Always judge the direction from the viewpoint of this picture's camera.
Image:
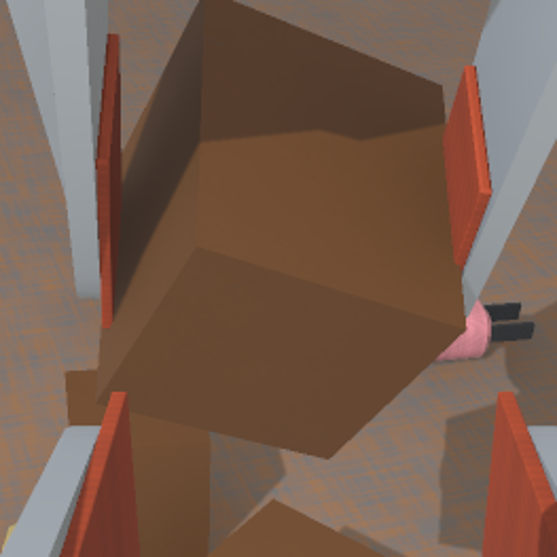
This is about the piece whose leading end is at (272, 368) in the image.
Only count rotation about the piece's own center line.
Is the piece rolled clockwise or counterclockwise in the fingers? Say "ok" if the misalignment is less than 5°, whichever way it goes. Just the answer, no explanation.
clockwise
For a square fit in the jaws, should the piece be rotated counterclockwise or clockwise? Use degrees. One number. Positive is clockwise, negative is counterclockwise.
-20
